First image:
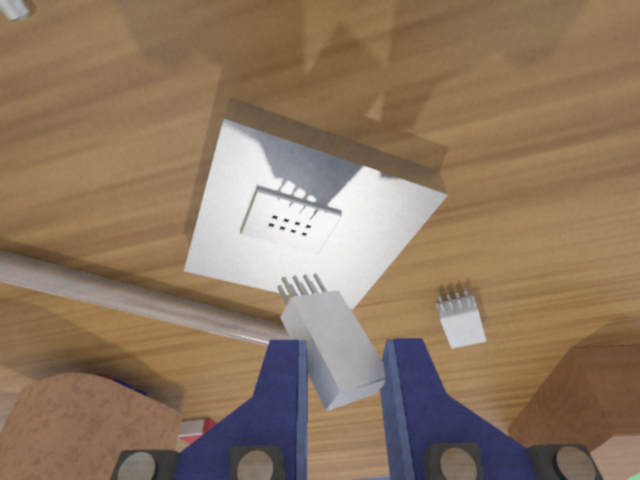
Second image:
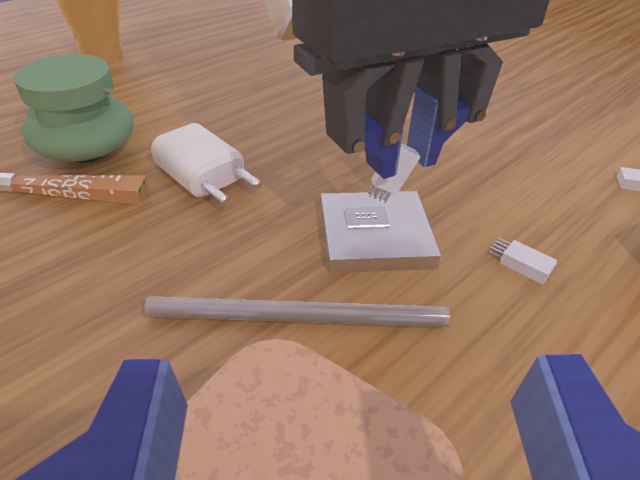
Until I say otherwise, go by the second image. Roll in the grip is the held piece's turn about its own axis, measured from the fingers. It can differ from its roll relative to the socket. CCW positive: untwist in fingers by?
+25°

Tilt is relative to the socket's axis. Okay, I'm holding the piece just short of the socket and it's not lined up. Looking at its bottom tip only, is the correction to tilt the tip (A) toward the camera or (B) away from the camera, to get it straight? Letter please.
B

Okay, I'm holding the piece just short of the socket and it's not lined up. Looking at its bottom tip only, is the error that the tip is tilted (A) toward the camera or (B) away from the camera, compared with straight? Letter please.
A

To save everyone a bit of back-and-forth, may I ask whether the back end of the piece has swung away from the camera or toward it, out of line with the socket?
Away

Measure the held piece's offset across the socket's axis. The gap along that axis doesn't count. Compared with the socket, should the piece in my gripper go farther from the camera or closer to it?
It should go farther from the camera.

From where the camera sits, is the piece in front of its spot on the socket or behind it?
in front

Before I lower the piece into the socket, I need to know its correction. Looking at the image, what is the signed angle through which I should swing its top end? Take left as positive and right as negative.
23°

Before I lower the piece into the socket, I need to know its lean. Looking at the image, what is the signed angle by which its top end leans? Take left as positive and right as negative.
-23°

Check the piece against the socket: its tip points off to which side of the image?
Left

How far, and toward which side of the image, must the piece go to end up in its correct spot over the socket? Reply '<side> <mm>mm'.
left 3.5mm

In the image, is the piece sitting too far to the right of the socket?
Yes
